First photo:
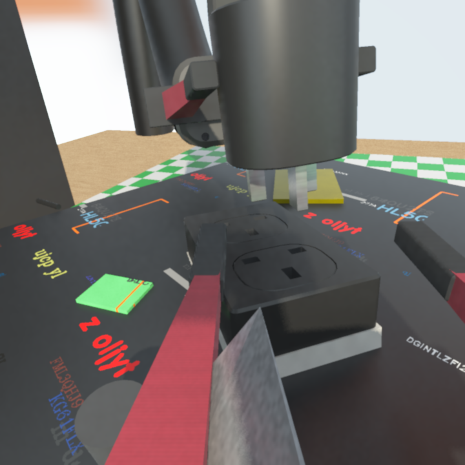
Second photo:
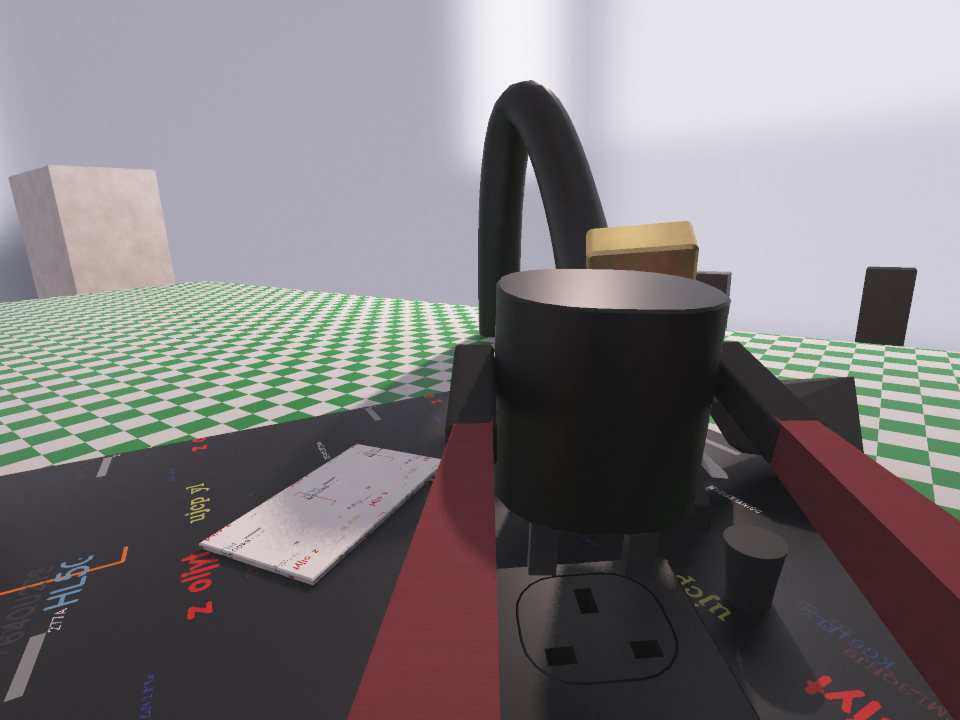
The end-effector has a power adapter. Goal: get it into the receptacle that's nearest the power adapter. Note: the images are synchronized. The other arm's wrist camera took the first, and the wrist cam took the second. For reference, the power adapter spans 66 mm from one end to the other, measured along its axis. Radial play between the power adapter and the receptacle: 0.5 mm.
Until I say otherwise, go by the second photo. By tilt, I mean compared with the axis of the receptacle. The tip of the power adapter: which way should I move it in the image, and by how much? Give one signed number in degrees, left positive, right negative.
-2°

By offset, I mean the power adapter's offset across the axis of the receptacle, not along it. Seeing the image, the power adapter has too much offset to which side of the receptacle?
The left

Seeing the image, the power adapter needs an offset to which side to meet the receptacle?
The right

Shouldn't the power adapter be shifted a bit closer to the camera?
No

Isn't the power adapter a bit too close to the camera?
Yes

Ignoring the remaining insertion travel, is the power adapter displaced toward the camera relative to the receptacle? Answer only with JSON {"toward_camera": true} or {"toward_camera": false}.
{"toward_camera": true}

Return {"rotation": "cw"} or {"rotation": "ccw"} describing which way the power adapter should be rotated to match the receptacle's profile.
{"rotation": "ccw"}

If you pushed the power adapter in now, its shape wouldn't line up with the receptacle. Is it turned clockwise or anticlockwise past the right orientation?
It's turned clockwise past it.
